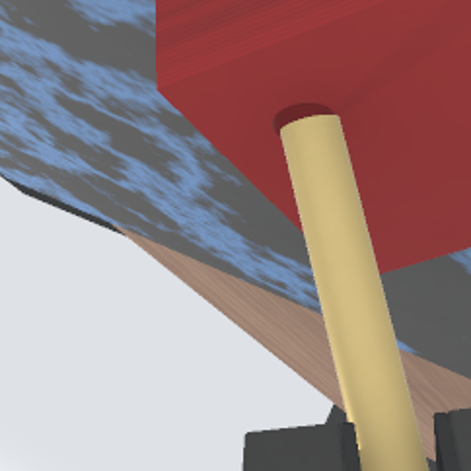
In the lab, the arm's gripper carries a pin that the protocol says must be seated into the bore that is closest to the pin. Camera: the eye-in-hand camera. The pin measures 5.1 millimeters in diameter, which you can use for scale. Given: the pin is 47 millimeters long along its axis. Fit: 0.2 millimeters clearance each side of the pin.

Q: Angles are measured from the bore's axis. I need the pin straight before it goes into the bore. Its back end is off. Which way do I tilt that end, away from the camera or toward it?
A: Toward the camera.
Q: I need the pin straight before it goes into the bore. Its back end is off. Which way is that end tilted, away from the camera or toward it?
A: Away from the camera.
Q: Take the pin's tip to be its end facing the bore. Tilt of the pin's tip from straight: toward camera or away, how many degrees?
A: Toward, 21°
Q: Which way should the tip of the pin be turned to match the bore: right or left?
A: Right
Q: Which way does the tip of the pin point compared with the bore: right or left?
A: Left
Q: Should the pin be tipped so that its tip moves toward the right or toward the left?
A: Its tip should move toward the right.
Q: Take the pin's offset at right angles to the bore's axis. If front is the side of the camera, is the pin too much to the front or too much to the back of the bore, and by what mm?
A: Too much to the front, 1.1 mm.
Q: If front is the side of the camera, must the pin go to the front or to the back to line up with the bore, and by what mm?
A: To the back, 1.1 mm.
